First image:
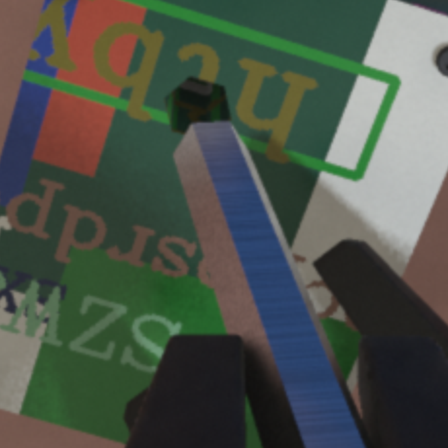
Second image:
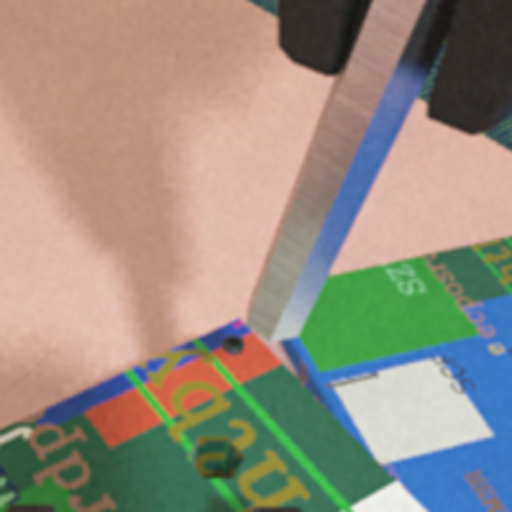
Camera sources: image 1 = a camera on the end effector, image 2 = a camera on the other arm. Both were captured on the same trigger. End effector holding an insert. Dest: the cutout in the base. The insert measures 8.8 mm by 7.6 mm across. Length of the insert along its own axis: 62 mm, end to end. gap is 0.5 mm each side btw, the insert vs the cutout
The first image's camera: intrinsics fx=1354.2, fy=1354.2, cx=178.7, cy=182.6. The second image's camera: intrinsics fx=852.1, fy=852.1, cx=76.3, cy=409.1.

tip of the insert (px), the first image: (210, 152)
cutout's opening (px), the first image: (197, 108)
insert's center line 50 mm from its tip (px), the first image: (302, 405)
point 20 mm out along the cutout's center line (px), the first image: (194, 163)
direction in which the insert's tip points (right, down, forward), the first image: [-0.13, -0.44, 0.89]
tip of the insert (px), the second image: (273, 318)
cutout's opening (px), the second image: (215, 457)
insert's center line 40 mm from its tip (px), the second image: (371, 94)
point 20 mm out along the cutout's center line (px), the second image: (228, 383)
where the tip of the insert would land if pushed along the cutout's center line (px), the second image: (245, 442)
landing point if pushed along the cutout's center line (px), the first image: (213, 68)

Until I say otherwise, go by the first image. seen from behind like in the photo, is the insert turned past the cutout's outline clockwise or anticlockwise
anticlockwise

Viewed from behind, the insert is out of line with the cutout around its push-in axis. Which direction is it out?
Counterclockwise

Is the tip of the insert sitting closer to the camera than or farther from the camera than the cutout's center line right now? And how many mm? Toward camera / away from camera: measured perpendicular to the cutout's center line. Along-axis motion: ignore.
closer, 6 mm

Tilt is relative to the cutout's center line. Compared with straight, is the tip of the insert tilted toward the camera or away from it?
The tip is tilted 3° toward the camera.

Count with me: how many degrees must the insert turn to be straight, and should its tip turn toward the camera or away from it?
3 degrees, away from the camera.

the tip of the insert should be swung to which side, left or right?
right

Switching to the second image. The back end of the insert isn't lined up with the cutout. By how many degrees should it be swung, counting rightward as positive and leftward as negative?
-7°

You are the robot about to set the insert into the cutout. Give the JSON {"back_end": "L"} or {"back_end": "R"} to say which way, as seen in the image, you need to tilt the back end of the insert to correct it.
{"back_end": "L"}
